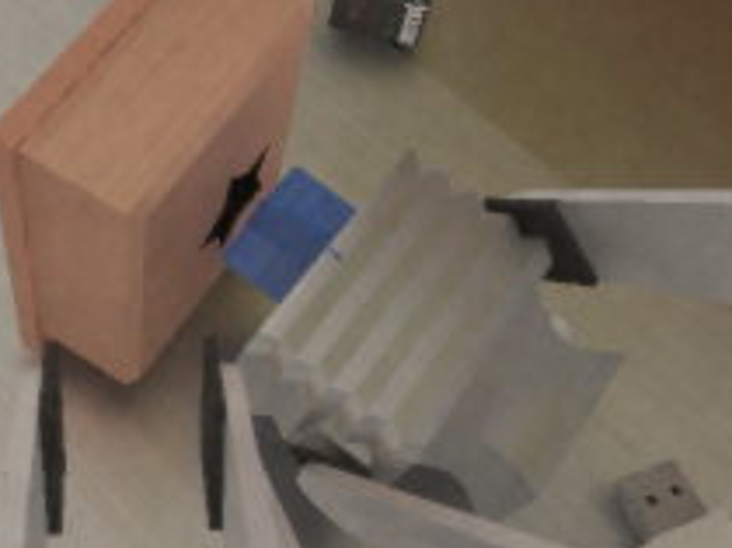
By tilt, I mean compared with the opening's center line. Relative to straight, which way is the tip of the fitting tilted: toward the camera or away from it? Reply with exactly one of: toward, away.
toward
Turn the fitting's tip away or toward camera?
away
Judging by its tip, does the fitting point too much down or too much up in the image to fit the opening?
up
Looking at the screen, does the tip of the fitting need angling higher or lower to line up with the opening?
Lower
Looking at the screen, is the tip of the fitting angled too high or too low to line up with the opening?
Too high
